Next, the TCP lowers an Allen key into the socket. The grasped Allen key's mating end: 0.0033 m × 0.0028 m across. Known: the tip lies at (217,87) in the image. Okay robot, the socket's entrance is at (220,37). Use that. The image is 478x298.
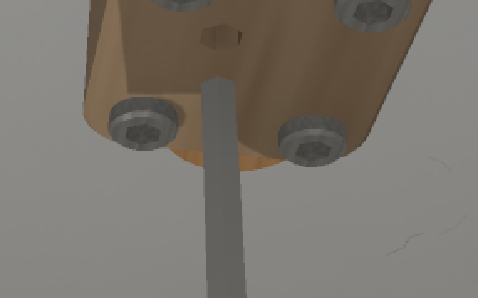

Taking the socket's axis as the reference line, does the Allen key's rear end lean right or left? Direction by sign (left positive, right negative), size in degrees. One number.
-1
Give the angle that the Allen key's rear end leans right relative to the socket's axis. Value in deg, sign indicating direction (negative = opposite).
1
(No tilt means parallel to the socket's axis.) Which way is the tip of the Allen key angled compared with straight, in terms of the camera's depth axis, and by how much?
Away from the camera, 6°
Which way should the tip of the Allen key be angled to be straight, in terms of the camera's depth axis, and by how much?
Toward the camera, 6°
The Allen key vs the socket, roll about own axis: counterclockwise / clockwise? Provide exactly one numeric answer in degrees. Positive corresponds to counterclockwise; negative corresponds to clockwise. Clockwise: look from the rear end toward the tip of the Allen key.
12
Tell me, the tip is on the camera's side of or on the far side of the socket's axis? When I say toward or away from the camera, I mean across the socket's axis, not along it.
Far side
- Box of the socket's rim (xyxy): [199, 24, 242, 50]
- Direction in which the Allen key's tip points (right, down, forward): [-0.02, -0.63, 0.78]
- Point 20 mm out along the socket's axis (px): (223,252)
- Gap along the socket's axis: 4 mm
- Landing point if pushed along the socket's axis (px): (217,45)
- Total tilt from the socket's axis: 6°
